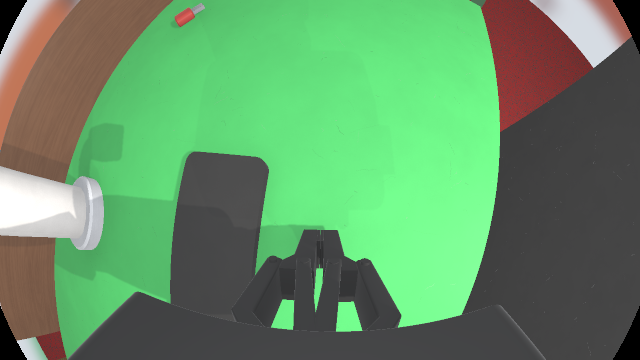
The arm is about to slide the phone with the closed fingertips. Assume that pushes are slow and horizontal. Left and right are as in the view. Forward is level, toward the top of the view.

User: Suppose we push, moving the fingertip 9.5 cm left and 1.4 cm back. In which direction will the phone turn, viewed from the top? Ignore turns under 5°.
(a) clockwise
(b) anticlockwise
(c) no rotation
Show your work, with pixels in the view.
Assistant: The push goes from (320, 243) to (197, 253).
In the view, it goes mostly left.
The center of mass is at (210, 251).
The push's line passes through the center of mass.
Pushing left, through the center of mass, slides it with almost no turn.
Answer: c

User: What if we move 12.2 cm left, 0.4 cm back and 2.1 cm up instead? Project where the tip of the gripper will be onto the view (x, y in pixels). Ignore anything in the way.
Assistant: (155, 238)
